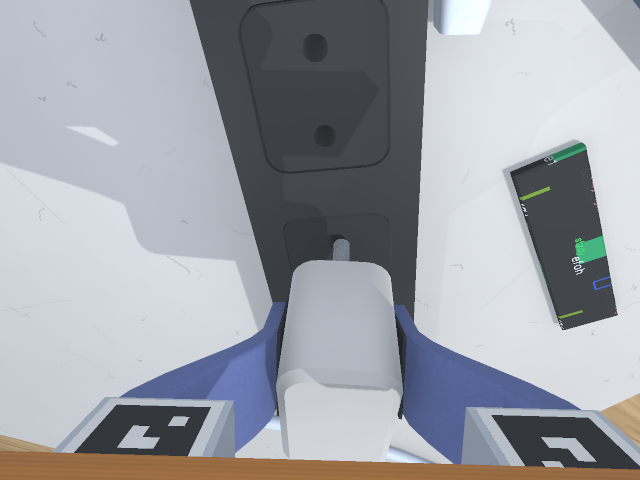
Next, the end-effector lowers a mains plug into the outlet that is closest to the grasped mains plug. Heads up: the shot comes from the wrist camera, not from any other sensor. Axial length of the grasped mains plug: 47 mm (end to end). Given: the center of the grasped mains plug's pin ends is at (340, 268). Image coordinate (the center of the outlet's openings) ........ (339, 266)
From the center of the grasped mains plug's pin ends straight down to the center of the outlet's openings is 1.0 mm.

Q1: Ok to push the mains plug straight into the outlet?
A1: No. Turn the mains plug 7° anticlockwise, as seen from its tail end. Then slide it straight in.
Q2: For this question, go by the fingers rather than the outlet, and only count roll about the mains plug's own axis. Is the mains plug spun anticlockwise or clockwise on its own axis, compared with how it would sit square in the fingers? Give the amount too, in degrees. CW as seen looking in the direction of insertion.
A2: 0°
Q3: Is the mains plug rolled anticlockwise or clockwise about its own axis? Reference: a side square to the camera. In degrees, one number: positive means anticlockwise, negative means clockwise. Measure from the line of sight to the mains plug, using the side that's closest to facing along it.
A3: -1
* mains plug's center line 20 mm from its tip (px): (338, 324)
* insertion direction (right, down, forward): [0.03, -0.63, 0.77]
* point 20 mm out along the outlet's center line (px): (340, 321)
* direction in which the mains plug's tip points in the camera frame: [0.06, -0.63, 0.77]
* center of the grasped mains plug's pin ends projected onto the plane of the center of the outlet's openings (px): (340, 266)
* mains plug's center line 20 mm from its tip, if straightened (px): (341, 323)
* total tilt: 2°
